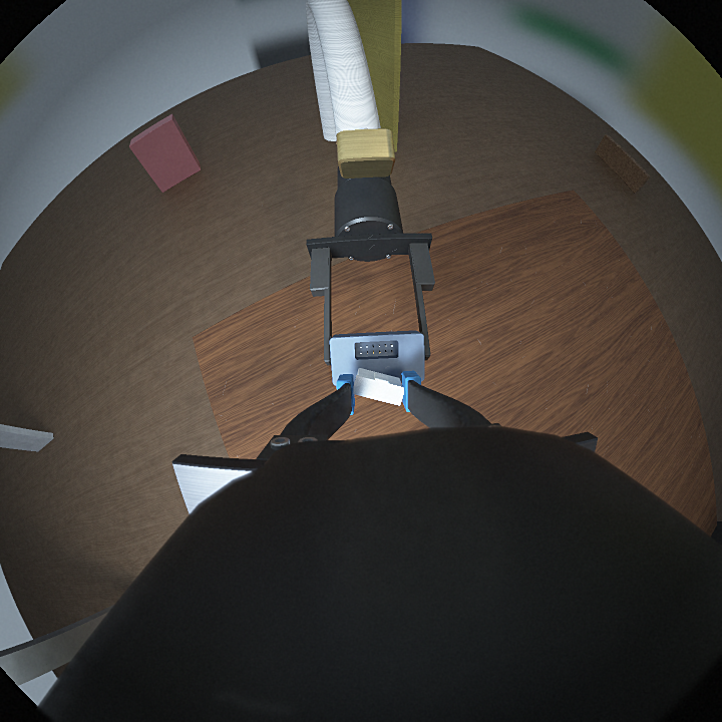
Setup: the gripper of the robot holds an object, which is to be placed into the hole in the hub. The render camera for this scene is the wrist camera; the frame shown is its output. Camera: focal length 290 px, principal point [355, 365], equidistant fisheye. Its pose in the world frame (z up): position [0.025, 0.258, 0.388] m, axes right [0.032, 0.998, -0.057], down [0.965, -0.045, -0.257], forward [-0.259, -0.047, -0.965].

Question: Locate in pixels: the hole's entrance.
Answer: [376, 350]

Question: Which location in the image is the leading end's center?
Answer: [377, 380]

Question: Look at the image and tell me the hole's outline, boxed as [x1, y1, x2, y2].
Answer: [354, 340, 398, 359]

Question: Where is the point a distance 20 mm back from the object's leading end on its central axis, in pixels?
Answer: [378, 389]

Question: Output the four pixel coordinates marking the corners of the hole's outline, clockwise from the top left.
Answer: [354, 342], [398, 340], [398, 357], [355, 359]

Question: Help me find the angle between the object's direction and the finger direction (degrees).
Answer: 3.0°

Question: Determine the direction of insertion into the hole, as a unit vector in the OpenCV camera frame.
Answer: [0.04, -0.22, 0.98]

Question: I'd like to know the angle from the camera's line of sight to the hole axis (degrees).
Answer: 9.6°

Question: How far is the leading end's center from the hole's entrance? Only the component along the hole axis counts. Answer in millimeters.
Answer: Unclear when looking along the axis: probably 0 to 7 mm. A side view would help.

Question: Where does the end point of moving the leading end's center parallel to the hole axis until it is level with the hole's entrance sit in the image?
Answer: [377, 378]

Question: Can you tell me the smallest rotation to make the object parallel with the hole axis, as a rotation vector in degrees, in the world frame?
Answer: [0, 0, 0]

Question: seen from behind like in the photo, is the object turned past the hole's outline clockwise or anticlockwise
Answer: clockwise

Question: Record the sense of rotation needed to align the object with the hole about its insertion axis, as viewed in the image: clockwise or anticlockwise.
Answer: anticlockwise

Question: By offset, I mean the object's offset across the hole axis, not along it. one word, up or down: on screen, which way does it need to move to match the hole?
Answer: up

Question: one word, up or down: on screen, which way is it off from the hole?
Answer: down

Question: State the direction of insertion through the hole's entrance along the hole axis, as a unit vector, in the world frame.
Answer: [-0.46, 0.00, -0.89]

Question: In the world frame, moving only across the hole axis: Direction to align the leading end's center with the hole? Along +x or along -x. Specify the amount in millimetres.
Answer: -x, 17.4 mm

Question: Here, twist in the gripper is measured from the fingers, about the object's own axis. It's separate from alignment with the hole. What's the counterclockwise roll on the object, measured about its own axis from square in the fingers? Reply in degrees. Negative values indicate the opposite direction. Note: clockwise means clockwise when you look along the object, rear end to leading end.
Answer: -17.7
